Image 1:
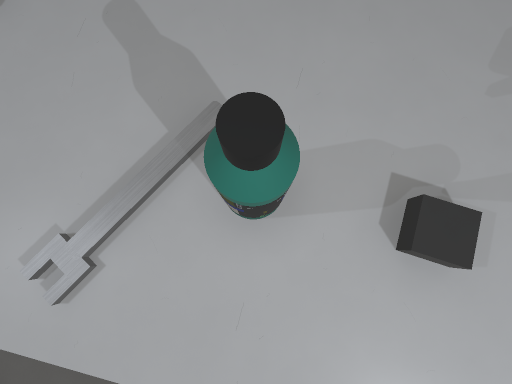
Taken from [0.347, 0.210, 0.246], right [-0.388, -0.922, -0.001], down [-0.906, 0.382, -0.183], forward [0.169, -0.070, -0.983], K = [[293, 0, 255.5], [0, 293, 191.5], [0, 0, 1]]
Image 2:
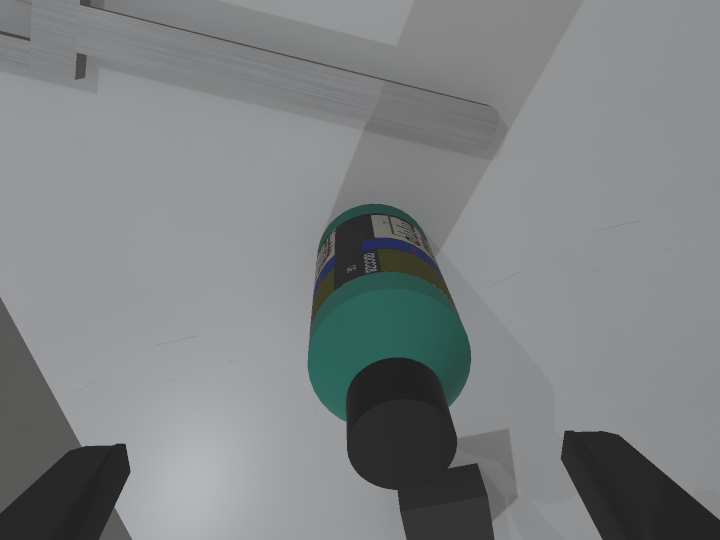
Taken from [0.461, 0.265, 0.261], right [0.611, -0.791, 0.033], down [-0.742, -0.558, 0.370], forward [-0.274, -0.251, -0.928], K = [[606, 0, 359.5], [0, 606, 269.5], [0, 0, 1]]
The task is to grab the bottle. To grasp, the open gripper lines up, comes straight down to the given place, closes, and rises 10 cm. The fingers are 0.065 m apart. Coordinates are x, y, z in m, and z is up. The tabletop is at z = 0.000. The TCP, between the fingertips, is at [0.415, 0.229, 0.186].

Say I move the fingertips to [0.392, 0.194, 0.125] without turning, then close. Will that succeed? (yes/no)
yes
